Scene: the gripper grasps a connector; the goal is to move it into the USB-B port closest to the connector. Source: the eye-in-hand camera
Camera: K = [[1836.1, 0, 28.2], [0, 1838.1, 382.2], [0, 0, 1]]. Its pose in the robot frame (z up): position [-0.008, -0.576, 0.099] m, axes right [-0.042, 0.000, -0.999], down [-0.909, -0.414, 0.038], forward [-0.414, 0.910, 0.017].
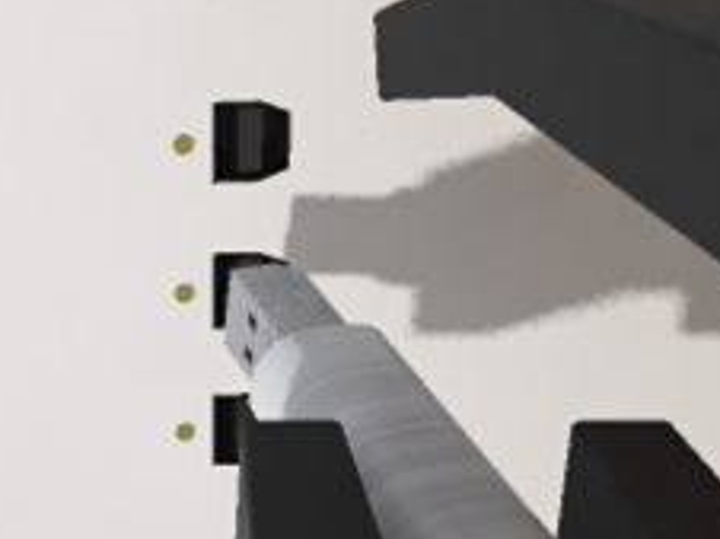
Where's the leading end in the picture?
[262, 300]
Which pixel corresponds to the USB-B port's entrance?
[250, 290]
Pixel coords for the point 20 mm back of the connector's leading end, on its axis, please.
[358, 424]
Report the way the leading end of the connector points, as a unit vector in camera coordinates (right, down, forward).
[-0.30, -0.56, 0.78]
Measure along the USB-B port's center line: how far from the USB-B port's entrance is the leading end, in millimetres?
12 mm
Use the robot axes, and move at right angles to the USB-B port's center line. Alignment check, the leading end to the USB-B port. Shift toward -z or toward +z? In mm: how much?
0 mm
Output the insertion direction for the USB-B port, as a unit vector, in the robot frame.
[0.00, 1.00, 0.00]
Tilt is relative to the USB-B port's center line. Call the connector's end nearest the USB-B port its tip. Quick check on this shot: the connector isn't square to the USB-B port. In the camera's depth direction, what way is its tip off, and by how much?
Toward the camera, 16°
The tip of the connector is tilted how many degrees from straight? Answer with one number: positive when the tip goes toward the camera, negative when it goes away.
+16°
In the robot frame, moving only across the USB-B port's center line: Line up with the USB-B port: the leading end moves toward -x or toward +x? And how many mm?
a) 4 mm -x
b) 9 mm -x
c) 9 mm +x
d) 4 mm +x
a
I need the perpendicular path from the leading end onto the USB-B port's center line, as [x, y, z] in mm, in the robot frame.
[-3.7, 0.0, -0.2]
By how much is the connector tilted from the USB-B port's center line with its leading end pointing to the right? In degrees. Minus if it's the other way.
-13
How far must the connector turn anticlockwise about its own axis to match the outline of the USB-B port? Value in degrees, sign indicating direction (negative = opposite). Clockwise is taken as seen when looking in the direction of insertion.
2
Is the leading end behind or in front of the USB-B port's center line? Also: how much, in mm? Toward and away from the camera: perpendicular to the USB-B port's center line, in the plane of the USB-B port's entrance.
4 mm in front
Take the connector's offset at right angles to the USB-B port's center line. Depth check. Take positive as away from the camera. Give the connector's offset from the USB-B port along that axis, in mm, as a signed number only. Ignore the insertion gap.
-4
